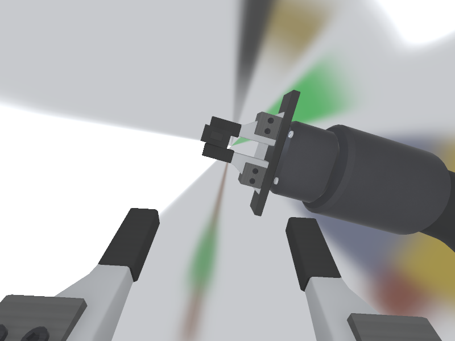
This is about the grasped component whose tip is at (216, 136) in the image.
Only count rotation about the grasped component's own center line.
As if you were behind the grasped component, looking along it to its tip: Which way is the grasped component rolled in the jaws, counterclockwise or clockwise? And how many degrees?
2° counterclockwise
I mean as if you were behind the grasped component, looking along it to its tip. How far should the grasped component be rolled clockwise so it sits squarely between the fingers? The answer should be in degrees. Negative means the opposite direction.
2
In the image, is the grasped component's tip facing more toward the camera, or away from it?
toward
